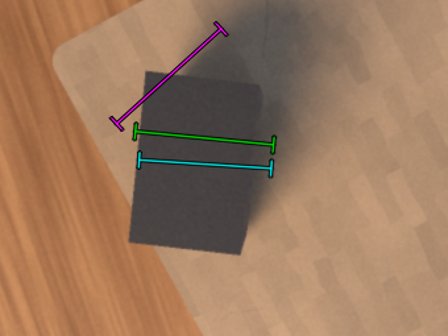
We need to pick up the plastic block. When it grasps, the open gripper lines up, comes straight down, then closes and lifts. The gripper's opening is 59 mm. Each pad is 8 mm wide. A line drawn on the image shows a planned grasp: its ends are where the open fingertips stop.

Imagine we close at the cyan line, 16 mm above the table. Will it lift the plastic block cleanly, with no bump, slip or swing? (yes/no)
yes
